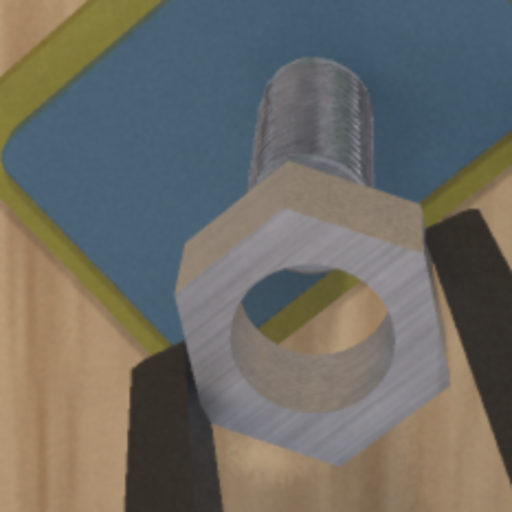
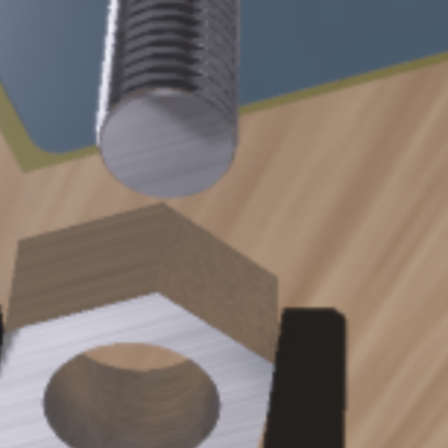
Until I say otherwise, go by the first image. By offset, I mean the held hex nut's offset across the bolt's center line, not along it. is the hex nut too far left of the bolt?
no

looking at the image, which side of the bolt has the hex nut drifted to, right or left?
right

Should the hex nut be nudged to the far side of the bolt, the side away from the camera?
Yes

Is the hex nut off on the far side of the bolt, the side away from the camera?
No

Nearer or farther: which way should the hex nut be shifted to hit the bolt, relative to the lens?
Farther
